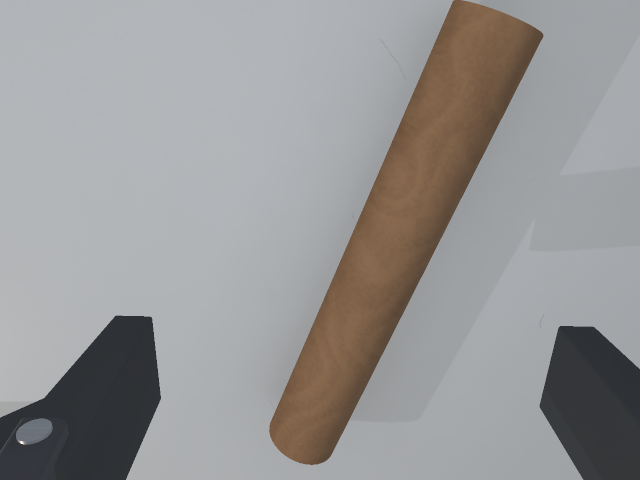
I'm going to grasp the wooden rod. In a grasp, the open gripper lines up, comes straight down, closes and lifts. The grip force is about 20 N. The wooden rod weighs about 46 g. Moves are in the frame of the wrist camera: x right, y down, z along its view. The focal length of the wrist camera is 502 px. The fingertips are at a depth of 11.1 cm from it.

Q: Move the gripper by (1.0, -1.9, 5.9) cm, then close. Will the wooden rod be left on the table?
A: No

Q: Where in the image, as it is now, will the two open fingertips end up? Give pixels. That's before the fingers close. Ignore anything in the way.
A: (243, 260) and (499, 267)

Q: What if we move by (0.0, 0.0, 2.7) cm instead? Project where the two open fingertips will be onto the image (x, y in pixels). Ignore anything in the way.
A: (188, 336) and (504, 343)

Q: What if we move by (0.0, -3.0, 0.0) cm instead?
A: (156, 222) and (548, 232)
